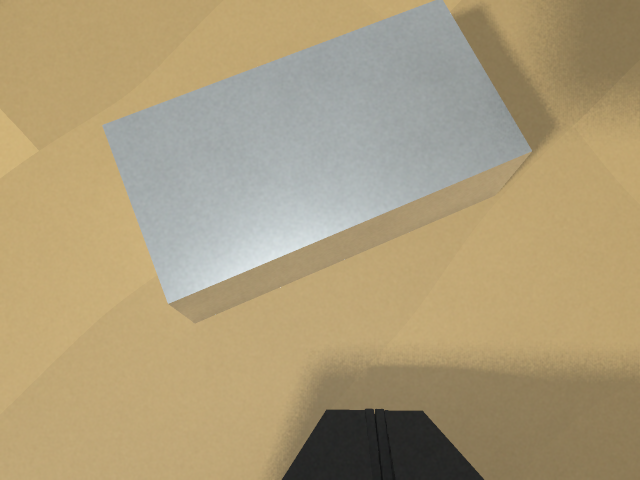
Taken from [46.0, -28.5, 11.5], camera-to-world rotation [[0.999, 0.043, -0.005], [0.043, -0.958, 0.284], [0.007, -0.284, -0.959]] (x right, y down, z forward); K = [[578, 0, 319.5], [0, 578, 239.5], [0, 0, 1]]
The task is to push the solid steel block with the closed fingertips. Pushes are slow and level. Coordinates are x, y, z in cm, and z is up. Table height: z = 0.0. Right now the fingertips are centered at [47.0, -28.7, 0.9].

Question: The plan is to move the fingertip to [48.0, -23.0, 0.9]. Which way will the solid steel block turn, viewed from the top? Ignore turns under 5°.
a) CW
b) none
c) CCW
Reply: c
